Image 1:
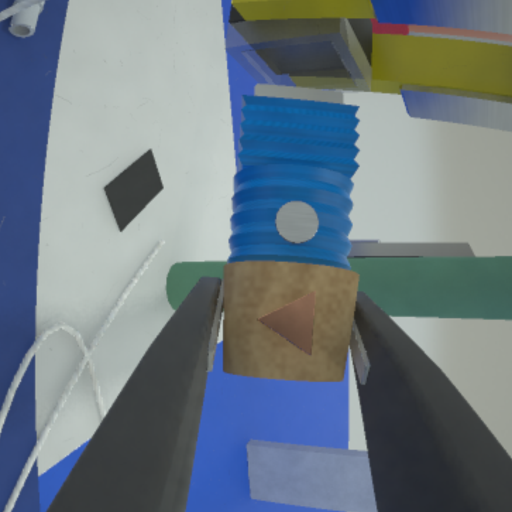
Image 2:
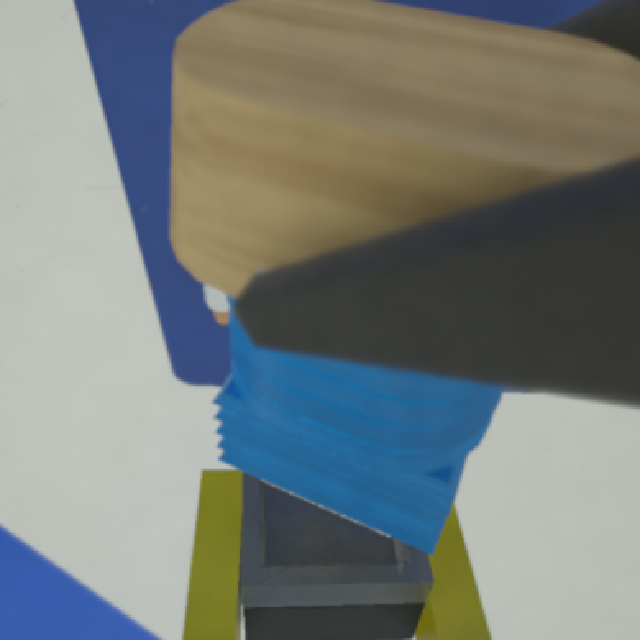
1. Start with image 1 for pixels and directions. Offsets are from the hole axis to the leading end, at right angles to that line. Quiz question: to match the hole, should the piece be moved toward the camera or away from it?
Away from it

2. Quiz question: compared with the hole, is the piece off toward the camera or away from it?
Toward it

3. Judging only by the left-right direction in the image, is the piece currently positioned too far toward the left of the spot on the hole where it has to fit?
Yes

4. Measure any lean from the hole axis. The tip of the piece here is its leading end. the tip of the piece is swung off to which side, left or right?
left

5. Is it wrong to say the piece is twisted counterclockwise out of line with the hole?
Yes

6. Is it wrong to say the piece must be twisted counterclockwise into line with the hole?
No
